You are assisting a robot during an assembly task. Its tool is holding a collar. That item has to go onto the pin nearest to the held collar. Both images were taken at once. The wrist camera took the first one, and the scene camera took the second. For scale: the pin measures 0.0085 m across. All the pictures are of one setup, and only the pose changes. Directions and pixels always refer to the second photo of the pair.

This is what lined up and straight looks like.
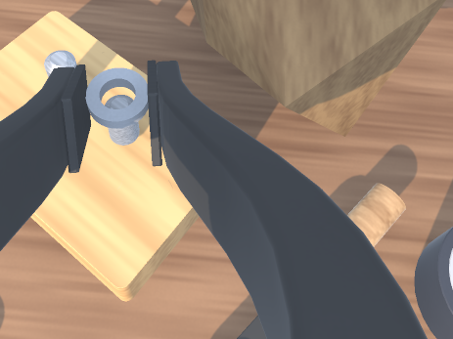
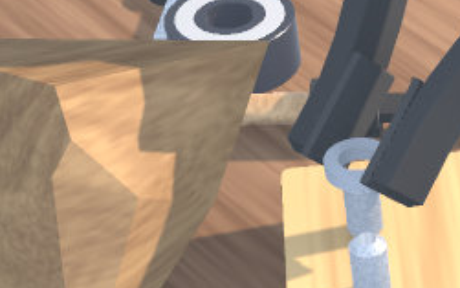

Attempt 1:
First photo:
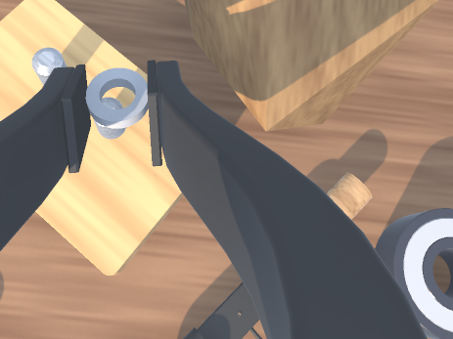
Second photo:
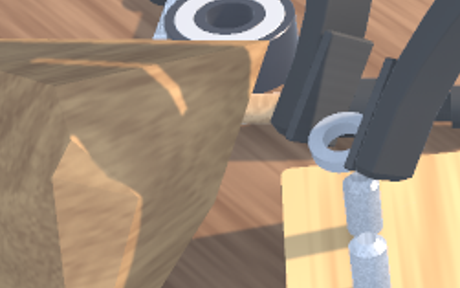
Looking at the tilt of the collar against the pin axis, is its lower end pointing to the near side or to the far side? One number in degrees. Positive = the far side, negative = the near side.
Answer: 9.4

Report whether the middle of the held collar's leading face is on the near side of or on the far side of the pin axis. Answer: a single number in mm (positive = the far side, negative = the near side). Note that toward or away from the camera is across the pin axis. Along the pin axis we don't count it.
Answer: 2.7

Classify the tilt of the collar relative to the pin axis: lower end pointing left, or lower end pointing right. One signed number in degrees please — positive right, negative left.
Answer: 8.1

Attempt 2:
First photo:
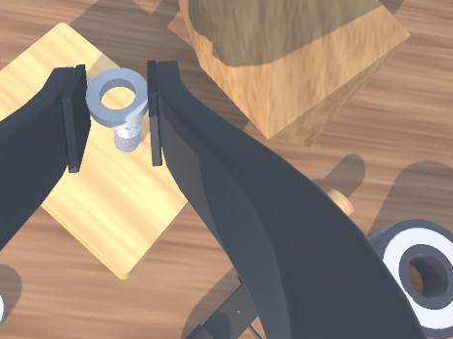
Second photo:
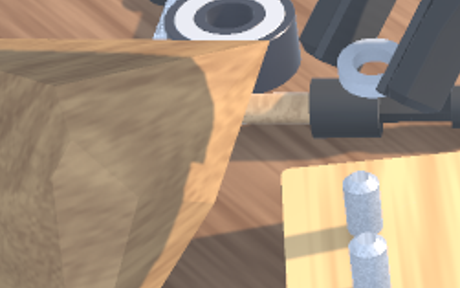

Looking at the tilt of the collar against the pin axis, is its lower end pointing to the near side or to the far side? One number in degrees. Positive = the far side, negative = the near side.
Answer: 8.1

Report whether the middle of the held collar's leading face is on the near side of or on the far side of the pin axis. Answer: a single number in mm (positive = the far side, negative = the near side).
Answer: 1.5

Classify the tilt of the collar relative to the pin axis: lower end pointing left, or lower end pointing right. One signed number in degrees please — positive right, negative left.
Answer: 0.8

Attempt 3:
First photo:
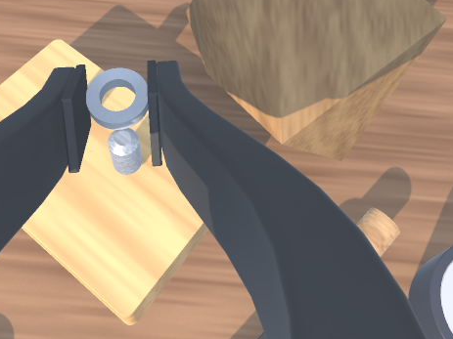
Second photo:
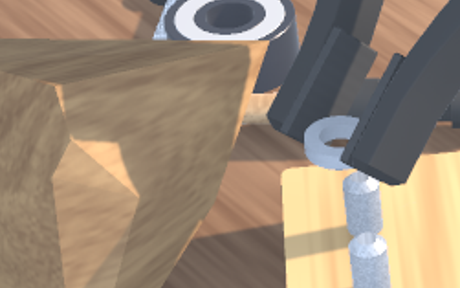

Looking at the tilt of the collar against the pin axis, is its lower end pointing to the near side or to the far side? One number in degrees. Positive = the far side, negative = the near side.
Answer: -0.6

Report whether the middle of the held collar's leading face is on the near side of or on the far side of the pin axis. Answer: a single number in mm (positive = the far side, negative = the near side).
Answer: -3.3

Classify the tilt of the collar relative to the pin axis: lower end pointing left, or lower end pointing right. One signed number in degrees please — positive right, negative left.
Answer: -2.8
